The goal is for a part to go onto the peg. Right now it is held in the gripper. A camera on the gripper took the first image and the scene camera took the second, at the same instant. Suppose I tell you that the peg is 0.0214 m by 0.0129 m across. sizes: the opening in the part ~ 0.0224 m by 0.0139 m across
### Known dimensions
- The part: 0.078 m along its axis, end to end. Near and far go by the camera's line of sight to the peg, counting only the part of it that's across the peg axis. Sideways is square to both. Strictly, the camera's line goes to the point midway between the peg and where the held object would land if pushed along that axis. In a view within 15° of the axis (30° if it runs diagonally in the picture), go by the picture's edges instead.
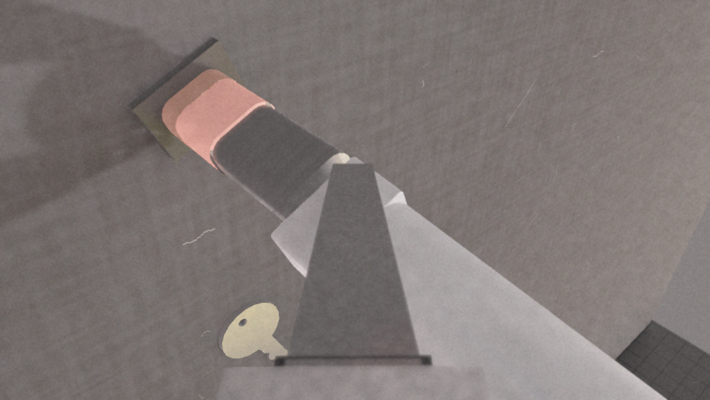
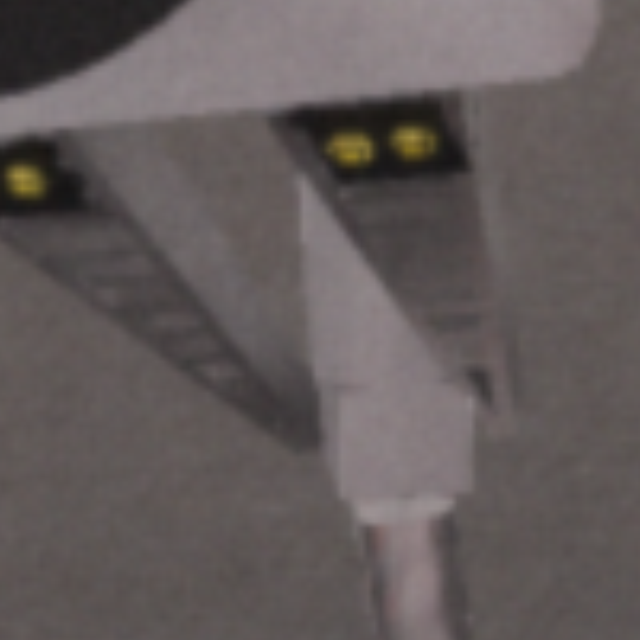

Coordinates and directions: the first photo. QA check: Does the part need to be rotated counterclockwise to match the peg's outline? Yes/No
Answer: No
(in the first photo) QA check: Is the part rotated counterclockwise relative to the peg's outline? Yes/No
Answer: Yes
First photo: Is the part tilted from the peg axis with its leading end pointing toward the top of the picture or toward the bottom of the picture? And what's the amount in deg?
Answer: 2.9° up
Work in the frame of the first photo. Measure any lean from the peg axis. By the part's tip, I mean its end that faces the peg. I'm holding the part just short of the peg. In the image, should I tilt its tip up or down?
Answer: Down
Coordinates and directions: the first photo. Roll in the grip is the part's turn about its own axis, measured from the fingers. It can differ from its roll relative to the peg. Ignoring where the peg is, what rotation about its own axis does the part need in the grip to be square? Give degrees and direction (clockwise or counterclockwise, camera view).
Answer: 26.0° clockwise
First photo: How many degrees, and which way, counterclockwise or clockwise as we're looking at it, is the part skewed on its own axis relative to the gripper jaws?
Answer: 26.0 degrees counterclockwise
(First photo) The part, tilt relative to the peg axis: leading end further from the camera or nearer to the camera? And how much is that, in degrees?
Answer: 5.6° nearer
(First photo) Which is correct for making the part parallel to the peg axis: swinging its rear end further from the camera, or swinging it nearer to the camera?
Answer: Nearer
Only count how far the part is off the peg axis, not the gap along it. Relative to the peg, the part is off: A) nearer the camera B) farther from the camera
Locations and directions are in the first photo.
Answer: A
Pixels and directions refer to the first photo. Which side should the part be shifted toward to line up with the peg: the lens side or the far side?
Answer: the far side
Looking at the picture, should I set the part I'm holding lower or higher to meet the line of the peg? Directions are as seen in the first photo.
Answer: higher
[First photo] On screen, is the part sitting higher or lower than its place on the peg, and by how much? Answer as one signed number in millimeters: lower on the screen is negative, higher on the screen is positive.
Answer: -3 mm
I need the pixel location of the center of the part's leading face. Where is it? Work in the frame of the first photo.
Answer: [323, 212]
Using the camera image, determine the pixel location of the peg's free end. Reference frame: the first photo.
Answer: [320, 192]
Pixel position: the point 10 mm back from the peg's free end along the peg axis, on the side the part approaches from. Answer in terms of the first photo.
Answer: [348, 212]
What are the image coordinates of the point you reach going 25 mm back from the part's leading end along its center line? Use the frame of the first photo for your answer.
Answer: [400, 278]
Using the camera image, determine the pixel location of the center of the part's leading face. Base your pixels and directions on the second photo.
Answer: [395, 467]
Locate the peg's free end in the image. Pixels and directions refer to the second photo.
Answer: [400, 496]
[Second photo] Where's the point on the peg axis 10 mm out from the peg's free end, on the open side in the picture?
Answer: [388, 425]
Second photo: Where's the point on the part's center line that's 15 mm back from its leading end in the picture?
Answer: [389, 358]
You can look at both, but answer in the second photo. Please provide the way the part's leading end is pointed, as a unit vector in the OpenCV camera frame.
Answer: [0.01, 0.88, 0.47]
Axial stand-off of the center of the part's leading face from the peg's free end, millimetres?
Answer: 5 mm
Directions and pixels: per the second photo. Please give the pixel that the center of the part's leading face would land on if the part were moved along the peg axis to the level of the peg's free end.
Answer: [401, 505]
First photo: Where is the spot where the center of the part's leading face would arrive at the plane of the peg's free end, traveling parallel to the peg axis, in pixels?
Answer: [309, 202]
